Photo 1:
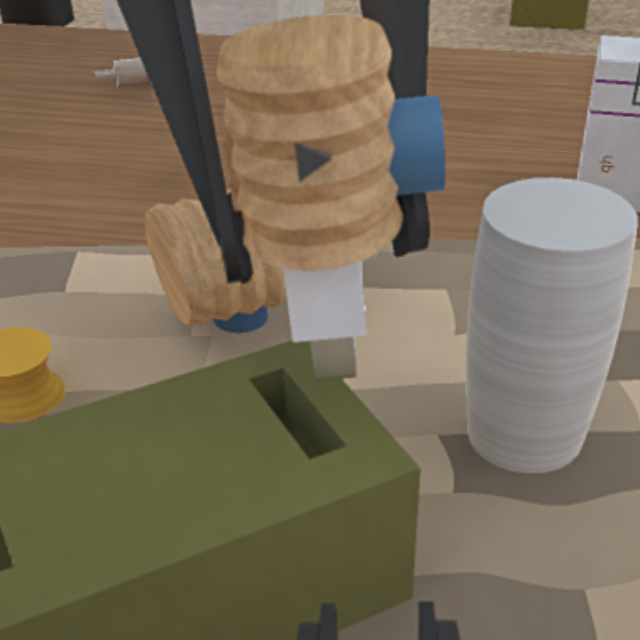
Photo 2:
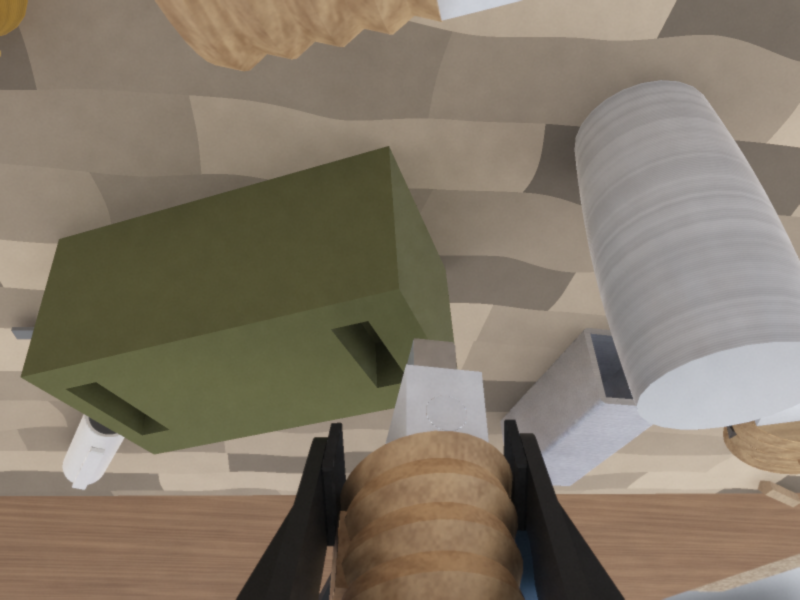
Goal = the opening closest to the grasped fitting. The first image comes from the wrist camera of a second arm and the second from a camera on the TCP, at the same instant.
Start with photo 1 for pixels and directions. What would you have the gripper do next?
Tilt the grasped fitting's rear end 5° right and 9° towards the camera, pivoting on its tip. Twist it 27° counterclockwise, as seen from its rear end. Shift the grasped fitting 1.0 cm left and 0.9 cm towards the camera. Then guide it straight in.
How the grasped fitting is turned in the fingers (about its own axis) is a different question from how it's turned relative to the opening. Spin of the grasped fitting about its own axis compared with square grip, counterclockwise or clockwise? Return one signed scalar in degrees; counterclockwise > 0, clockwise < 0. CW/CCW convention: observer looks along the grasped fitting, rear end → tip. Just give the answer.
-11
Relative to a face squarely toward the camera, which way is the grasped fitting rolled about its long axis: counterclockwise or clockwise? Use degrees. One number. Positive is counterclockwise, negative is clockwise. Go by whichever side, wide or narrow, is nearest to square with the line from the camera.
-3
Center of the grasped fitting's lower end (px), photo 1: (335, 346)
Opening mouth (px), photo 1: (295, 411)
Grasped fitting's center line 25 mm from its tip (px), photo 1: (324, 242)
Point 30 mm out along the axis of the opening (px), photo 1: (289, 299)
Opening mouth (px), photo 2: (373, 357)
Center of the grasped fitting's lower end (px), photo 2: (420, 382)
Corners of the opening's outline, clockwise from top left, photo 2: (330, 329), (368, 320), (410, 381), (377, 388)
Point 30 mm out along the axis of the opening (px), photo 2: (378, 475)
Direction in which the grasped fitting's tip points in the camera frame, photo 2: [0.00, -0.73, 0.69]
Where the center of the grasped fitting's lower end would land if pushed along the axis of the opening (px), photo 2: (417, 339)
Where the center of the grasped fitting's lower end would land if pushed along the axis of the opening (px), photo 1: (336, 386)
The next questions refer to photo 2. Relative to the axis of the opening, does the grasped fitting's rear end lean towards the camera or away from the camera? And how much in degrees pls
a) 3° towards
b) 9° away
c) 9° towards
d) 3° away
c
